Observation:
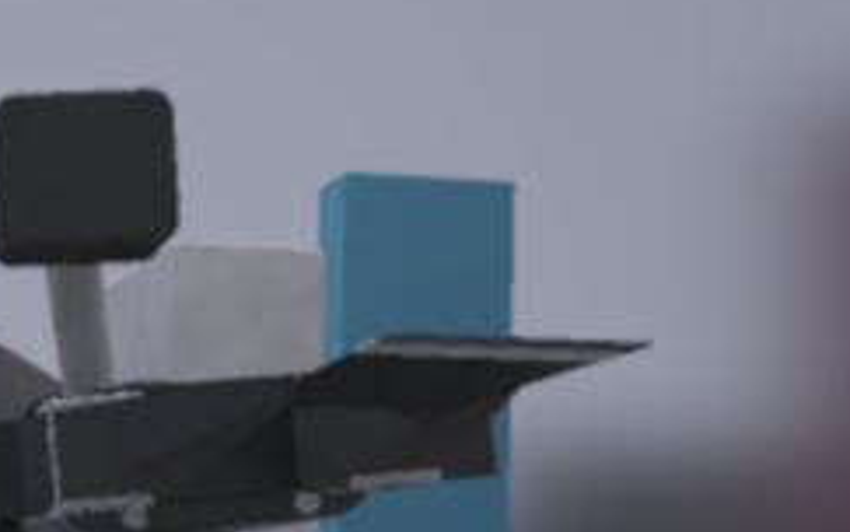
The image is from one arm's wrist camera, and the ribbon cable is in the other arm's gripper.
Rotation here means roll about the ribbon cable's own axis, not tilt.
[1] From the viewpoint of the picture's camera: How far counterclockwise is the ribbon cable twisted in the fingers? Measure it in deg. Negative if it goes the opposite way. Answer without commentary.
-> -6.8
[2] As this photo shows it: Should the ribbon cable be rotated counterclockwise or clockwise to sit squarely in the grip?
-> counterclockwise
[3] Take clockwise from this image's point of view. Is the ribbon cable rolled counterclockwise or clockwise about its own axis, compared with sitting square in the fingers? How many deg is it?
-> clockwise, 6.8°
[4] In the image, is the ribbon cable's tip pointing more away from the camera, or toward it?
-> toward
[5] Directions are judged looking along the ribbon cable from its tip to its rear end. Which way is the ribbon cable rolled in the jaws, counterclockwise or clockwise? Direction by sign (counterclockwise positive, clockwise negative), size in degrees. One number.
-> -6.8
